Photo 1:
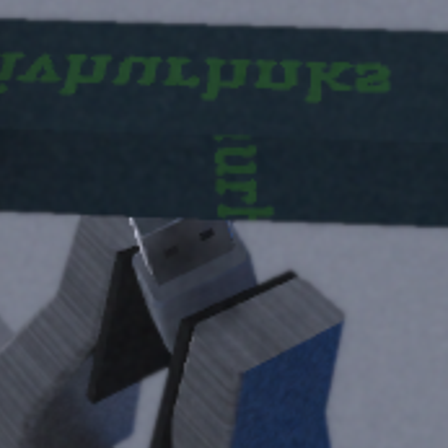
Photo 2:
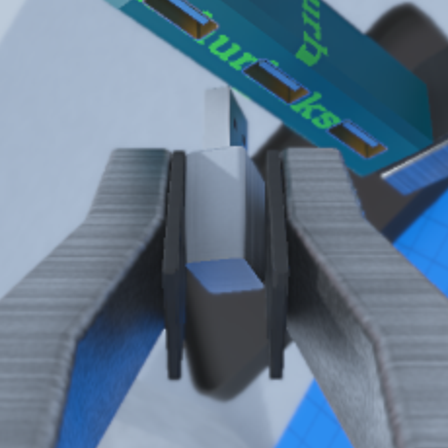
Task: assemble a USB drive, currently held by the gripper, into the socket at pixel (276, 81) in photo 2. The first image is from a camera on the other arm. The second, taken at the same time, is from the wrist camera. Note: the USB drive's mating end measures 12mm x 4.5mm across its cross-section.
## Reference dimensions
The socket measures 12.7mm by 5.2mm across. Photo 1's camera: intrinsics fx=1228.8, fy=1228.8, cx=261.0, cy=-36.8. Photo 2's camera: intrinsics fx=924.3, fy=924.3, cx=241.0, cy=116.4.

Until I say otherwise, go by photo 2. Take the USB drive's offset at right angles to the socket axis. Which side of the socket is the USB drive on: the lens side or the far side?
the lens side
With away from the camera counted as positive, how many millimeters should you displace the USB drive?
6 mm
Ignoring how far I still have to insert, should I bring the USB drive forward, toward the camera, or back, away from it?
I should bring it back.
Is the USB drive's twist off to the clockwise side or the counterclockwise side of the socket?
clockwise
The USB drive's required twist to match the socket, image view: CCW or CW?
CCW
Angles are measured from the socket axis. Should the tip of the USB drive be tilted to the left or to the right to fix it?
The tip should be tilted to the right.
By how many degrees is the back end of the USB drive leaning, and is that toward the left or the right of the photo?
2°, toward the right.
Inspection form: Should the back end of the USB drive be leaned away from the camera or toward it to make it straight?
The back end should be leaned 7° toward the camera.
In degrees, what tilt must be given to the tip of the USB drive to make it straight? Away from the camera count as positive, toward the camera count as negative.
+7°
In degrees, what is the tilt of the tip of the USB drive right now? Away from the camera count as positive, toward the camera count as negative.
-7°
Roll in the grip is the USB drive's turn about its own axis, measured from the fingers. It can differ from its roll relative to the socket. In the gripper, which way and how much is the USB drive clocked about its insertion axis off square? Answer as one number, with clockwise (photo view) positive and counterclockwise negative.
-16°
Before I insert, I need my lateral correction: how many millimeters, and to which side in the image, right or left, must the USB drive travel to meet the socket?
9 mm, right
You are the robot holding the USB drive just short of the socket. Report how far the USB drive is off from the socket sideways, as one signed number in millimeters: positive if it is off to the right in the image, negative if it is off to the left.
-9 mm
